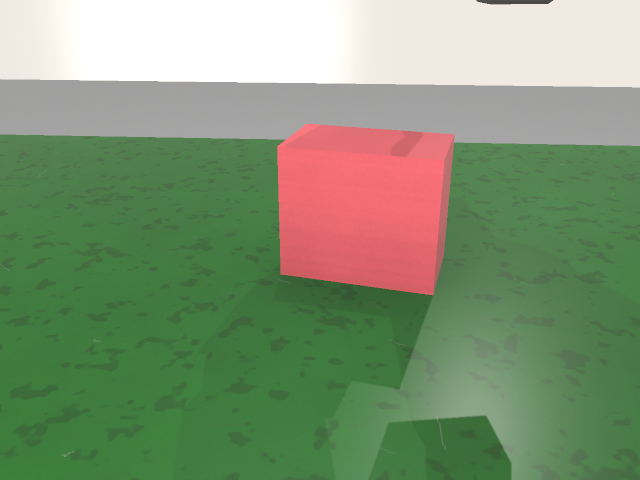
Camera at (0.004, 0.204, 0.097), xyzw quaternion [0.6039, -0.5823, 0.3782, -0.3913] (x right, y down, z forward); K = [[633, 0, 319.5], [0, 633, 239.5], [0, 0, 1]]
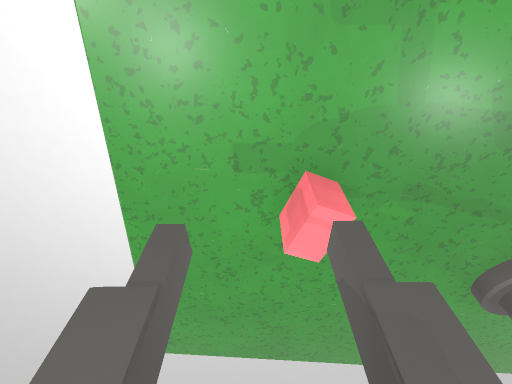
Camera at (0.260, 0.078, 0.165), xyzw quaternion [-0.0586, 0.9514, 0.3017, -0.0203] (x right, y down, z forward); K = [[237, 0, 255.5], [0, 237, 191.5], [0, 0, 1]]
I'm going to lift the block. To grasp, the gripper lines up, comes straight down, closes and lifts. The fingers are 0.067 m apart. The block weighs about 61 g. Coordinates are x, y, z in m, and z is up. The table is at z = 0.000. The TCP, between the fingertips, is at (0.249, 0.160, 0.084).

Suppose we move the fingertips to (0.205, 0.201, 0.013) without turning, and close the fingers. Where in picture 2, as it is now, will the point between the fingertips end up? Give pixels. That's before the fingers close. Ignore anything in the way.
(302, 213)

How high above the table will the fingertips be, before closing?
0.013 m

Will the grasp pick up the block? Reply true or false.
true

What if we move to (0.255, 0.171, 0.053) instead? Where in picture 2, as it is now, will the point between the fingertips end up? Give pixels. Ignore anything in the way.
(244, 211)

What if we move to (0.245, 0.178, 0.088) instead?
(261, 268)

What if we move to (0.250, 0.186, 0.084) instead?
(250, 270)

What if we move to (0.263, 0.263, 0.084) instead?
(221, 335)

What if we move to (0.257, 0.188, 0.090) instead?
(236, 280)

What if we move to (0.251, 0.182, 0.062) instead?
(249, 235)
